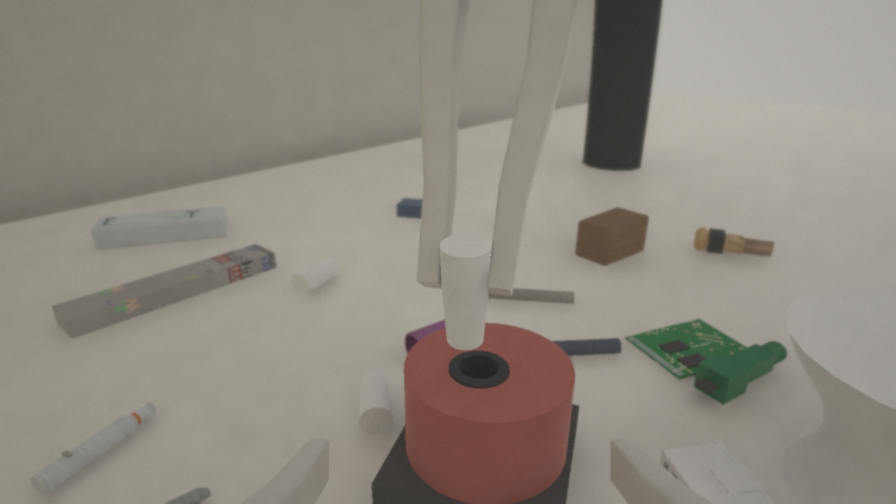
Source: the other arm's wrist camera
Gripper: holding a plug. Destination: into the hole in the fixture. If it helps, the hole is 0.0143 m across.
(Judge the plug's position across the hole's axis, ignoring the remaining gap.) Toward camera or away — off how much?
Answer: 17.8 mm toward the camera.
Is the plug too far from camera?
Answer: No
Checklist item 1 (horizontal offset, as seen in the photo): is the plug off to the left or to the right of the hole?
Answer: Left
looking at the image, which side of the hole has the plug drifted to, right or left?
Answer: left
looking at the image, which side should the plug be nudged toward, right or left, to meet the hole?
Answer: right
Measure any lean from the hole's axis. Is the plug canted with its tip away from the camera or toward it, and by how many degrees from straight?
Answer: Tip away from the camera, 6°
